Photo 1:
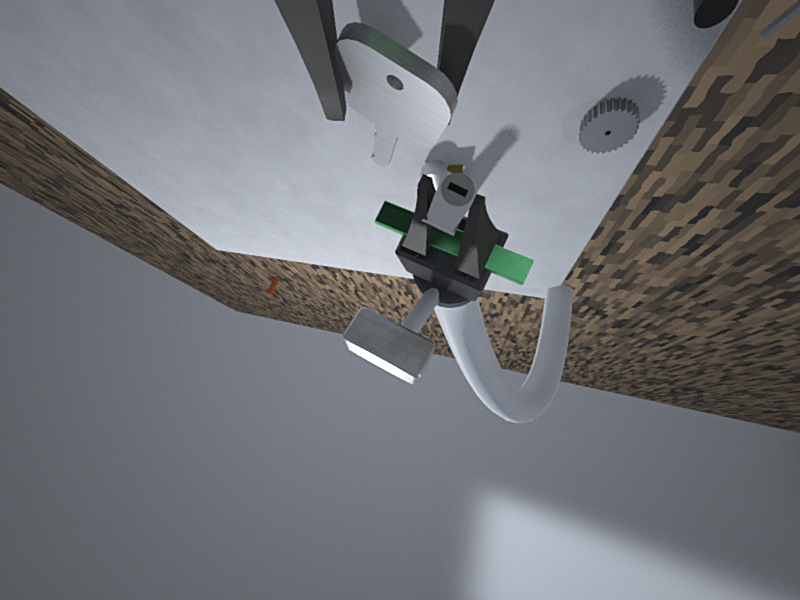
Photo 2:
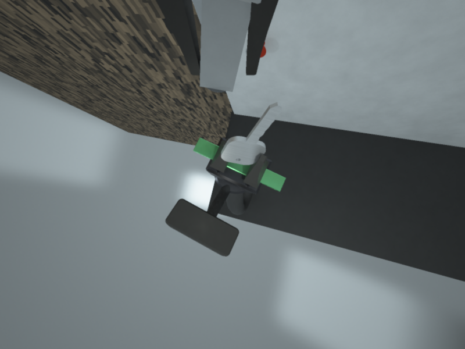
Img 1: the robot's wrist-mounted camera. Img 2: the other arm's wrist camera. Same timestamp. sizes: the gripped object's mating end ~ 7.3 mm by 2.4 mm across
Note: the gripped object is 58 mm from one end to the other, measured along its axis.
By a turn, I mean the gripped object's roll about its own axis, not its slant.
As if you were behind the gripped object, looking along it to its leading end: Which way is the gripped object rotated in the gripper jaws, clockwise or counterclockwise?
Clockwise

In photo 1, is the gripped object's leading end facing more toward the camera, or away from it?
Away
